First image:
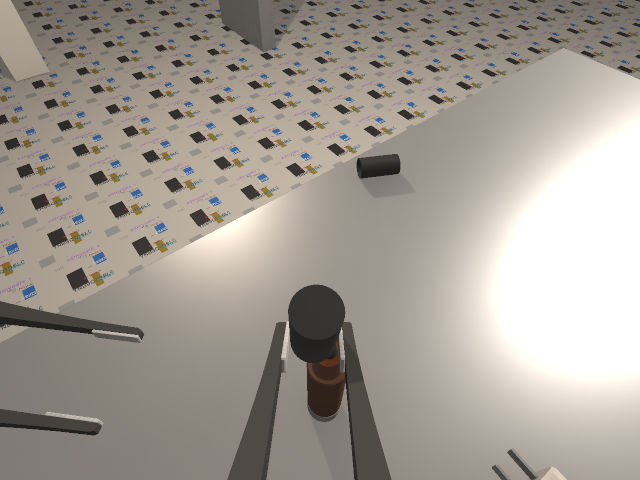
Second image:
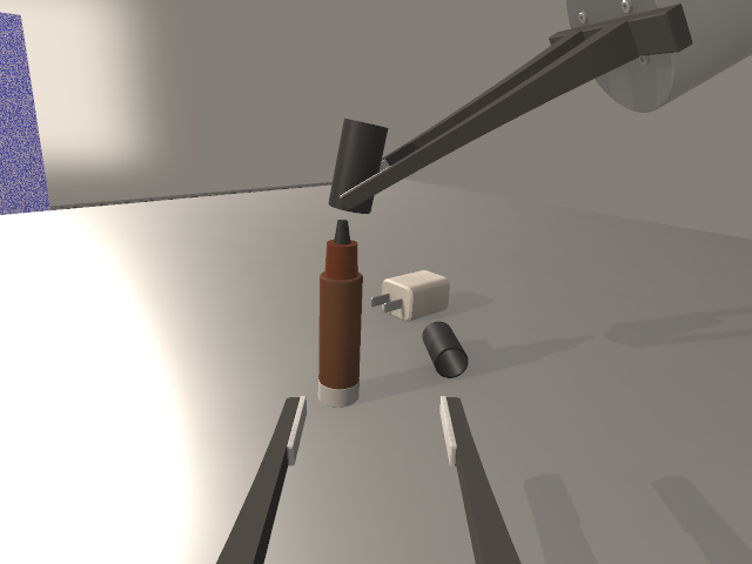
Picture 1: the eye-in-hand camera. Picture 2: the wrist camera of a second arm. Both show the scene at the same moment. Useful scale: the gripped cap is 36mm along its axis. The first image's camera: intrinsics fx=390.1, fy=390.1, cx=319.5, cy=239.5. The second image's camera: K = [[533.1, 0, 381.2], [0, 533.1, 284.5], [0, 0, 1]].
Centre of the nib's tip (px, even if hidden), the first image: (329, 341)
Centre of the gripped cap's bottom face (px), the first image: (313, 339)
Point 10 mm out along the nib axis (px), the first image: (330, 331)
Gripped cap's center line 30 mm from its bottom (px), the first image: (316, 316)
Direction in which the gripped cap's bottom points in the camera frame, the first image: [-0.05, 0.48, 0.87]
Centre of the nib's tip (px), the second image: (342, 220)
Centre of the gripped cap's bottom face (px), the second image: (349, 208)
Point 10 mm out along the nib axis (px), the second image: (343, 198)
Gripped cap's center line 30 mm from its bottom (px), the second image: (363, 137)
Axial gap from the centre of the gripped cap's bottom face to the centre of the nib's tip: 7 mm
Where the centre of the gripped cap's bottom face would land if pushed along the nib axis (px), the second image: (349, 224)
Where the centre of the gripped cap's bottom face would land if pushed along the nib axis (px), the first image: (313, 346)

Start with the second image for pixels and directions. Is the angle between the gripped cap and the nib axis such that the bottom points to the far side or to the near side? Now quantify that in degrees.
Near side, 2°

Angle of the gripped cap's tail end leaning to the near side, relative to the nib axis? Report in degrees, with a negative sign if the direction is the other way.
-2

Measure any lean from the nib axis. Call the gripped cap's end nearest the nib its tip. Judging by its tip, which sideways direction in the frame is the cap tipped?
Left

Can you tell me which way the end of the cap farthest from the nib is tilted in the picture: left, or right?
Right

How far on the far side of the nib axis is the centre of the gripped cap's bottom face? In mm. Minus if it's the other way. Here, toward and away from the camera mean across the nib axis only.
-7

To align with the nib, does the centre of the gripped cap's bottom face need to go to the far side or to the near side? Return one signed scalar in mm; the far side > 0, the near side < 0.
7

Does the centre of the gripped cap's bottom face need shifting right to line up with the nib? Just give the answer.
No

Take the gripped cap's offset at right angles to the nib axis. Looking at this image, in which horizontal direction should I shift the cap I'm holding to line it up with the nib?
To the left.
